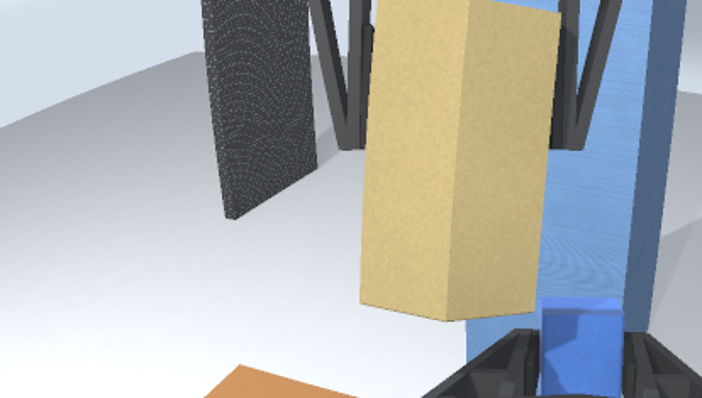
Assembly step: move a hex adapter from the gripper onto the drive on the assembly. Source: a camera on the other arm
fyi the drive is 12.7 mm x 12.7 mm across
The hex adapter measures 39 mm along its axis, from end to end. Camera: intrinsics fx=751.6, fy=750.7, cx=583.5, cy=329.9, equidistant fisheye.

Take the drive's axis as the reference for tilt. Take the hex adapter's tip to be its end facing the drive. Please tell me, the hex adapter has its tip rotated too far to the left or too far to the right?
Too far to the left.
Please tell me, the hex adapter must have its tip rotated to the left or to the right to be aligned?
To the right.
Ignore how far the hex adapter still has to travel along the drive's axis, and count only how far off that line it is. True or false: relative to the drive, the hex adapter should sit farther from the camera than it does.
True
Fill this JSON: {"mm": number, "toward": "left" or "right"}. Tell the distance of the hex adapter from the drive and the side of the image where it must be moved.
{"mm": 20, "toward": "right"}
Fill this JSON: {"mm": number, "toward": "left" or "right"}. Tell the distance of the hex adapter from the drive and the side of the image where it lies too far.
{"mm": 20, "toward": "left"}
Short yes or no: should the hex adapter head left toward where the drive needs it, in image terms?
No
